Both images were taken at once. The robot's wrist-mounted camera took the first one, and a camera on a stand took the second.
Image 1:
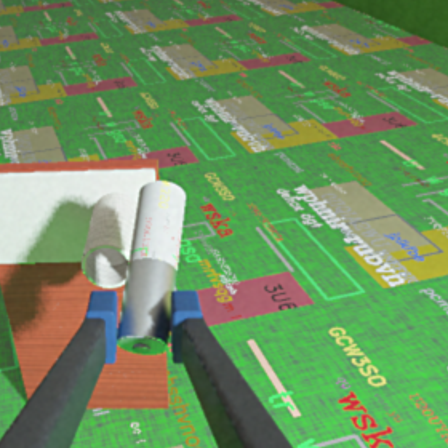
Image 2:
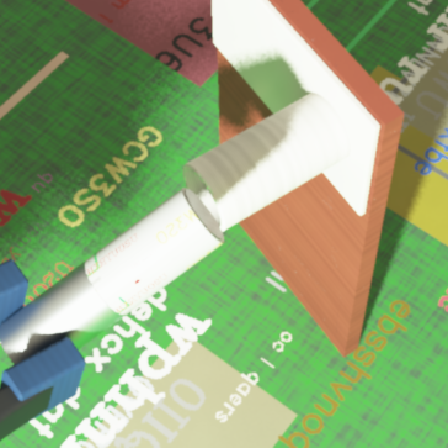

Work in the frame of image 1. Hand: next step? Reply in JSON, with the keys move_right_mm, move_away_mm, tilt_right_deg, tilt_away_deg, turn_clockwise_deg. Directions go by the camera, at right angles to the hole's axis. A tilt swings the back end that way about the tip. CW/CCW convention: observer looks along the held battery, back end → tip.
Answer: {"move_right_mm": -15.0, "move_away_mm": 37.6, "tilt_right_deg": 2, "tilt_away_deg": -27, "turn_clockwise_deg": 0}
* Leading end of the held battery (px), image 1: [162, 194]
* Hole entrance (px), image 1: [107, 267]
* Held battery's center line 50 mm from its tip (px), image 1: [141, 346]
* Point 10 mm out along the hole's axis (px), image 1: [104, 283]
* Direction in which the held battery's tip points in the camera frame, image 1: [0.12, -0.90, 0.41]
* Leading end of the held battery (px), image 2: [204, 214]
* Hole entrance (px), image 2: [202, 198]
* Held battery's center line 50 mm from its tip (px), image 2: [19, 352]
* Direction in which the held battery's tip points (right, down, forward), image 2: [0.80, -0.59, -0.10]
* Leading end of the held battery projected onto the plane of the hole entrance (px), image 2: [252, 185]
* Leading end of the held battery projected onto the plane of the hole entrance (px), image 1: [163, 176]
